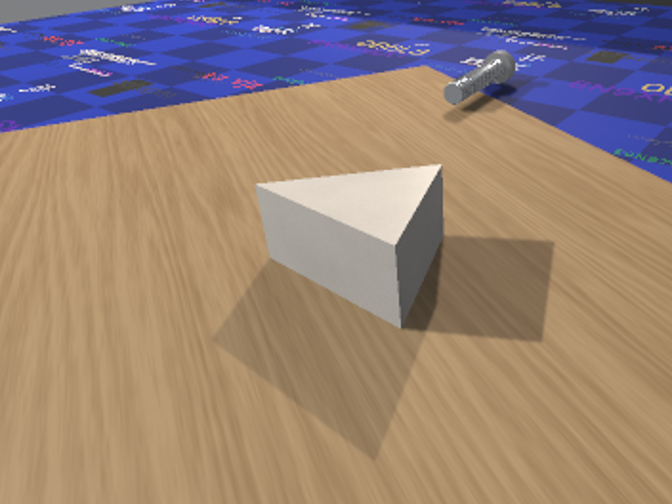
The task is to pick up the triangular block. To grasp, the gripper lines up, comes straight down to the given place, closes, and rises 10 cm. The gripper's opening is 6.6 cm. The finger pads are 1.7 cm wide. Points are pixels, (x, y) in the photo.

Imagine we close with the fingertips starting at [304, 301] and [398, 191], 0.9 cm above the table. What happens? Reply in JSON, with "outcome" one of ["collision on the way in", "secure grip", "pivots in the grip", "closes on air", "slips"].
{"outcome": "secure grip"}
